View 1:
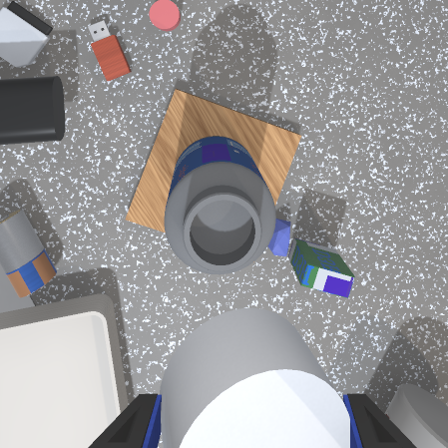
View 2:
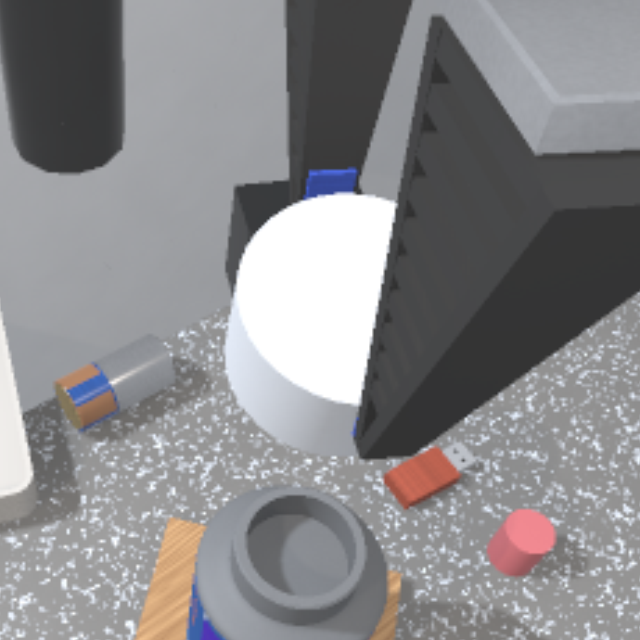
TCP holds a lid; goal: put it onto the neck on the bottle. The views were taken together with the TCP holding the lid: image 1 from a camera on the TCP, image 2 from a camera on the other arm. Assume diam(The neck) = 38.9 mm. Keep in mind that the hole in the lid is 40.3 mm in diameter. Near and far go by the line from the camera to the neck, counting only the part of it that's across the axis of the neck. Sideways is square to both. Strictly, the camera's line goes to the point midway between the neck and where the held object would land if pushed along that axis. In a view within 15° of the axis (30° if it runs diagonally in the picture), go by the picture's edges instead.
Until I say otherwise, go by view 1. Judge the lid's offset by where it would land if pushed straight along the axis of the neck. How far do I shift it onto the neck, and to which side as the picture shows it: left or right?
1 mm to the right

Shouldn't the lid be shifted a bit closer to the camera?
Yes

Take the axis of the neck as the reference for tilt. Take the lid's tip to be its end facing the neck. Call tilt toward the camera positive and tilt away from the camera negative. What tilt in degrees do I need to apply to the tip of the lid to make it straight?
-2°

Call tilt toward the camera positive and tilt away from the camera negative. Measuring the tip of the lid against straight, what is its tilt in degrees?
+2°

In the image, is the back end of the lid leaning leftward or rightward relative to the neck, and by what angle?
Rightward, 10°
